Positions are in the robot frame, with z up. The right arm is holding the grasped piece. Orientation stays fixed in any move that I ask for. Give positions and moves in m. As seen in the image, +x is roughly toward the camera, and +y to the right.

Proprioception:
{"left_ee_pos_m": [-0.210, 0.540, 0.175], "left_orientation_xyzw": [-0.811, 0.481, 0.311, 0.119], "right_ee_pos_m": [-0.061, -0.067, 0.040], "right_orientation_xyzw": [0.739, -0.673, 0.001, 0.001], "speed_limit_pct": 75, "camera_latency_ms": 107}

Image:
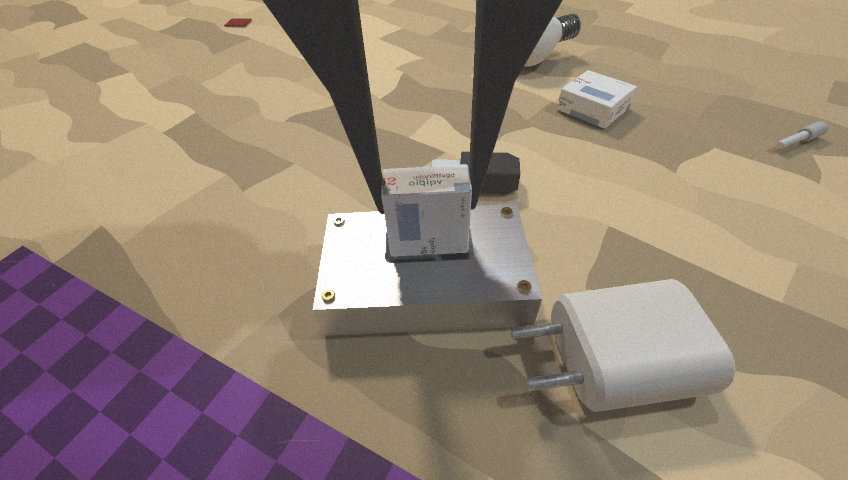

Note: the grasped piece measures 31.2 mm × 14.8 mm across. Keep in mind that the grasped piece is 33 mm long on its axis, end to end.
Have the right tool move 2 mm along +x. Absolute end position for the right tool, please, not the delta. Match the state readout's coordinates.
[-0.059, -0.067, 0.040]
